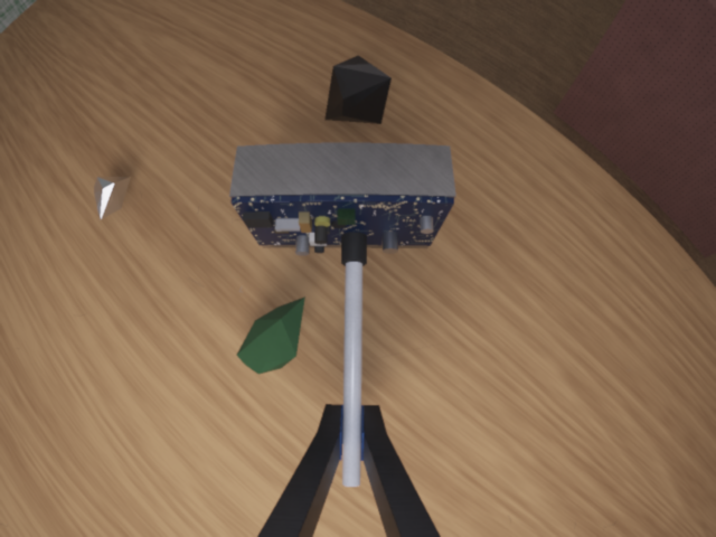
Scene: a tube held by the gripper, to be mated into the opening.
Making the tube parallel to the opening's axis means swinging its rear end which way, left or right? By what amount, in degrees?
0 degrees

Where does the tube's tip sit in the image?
(354, 264)

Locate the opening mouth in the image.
(354, 263)

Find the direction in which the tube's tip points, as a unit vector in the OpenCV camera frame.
[0.01, -0.97, 0.26]

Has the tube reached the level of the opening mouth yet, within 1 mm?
yes

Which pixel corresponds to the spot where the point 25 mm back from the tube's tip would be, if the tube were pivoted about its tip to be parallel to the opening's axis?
(353, 319)

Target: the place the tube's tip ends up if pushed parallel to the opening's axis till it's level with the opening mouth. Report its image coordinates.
(354, 263)

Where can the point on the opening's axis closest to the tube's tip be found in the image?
(354, 264)
